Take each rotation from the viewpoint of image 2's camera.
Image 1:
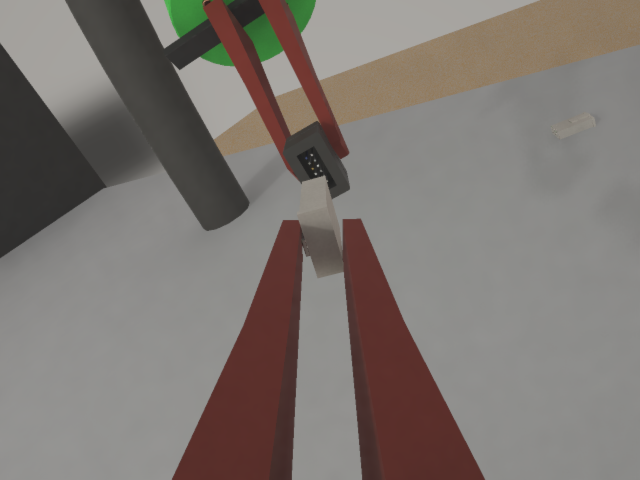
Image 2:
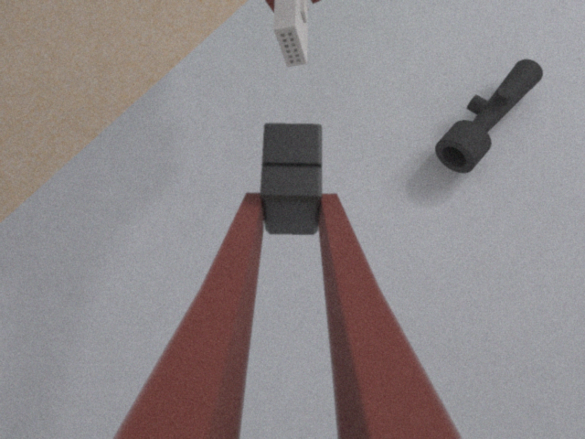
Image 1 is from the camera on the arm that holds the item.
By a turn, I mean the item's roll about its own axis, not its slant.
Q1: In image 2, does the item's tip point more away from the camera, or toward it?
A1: toward

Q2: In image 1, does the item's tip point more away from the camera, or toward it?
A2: away

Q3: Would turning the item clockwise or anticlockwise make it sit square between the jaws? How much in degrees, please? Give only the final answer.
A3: anticlockwise, 15°
